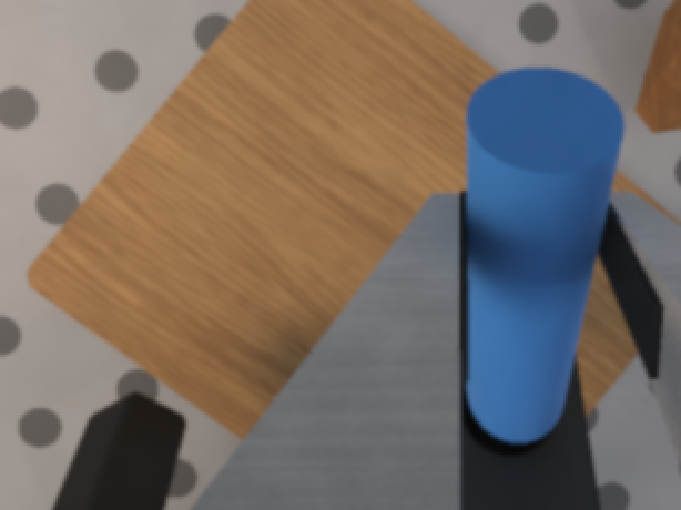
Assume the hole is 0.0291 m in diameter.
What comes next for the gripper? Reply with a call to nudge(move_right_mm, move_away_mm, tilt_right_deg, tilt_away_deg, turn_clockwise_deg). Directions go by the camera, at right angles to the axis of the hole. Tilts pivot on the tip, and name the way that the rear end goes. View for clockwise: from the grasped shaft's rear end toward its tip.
nudge(-2.1, 0.8, -2, -1, 0)
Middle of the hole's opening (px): (508, 396)
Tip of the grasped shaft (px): (515, 387)
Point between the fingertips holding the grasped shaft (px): (530, 216)
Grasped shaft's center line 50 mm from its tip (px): (525, 290)
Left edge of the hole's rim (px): (460, 391)
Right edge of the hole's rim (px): (557, 400)
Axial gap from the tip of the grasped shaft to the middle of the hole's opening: 8.1 mm
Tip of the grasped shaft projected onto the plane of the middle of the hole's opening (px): (515, 399)
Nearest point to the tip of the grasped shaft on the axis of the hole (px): (508, 384)
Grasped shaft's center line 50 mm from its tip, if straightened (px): (519, 294)
